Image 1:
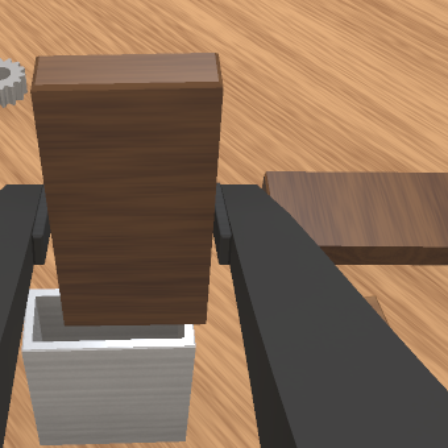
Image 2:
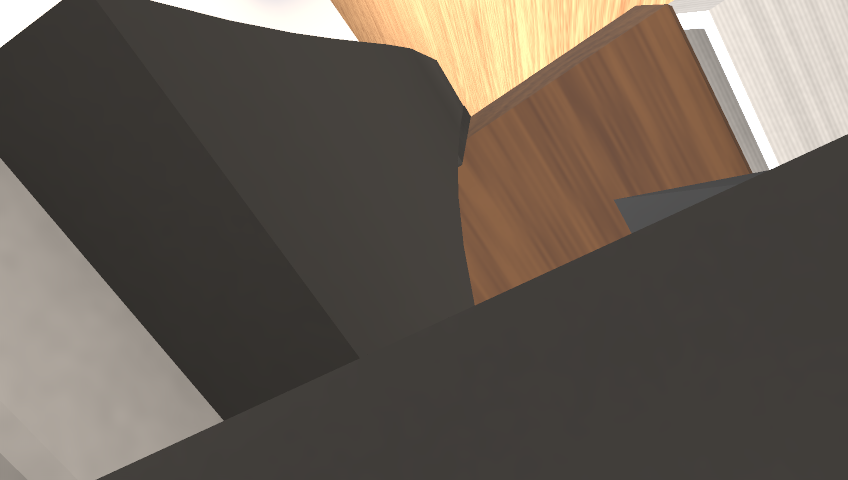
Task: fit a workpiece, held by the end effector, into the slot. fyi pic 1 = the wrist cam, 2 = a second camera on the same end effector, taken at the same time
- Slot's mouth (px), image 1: x=108, y=316
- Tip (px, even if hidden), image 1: x=135, y=309
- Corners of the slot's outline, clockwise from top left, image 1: x=35, y=296, x=181, y=292, x=185, y=338, x=31, y=342
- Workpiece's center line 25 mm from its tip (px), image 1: x=133, y=244
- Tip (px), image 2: x=704, y=101
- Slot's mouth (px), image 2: x=730, y=136
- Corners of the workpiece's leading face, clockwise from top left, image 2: x=645, y=7, x=672, y=6, x=762, y=193, x=731, y=181
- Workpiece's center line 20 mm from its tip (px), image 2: x=595, y=173
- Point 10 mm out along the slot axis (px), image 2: x=677, y=171
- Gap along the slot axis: 0.7 mm
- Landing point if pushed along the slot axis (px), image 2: x=708, y=98
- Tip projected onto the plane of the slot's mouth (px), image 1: x=135, y=310
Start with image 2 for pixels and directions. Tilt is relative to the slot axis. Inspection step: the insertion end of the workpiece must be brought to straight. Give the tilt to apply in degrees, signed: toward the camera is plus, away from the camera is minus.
-2°
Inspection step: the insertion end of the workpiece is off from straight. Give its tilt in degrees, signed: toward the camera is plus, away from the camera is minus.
2°
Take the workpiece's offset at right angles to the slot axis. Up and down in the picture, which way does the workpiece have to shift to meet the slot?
Down
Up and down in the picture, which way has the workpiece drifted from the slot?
Up
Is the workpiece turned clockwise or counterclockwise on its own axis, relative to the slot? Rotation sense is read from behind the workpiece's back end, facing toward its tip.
Clockwise
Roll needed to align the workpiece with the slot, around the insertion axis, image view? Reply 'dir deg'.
ccw 2
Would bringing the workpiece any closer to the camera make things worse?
Yes
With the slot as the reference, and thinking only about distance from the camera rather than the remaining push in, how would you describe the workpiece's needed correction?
Further from the camera
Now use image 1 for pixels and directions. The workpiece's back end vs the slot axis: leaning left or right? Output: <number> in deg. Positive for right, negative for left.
-1
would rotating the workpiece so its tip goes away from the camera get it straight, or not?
yes
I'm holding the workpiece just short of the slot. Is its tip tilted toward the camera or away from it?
Toward the camera.
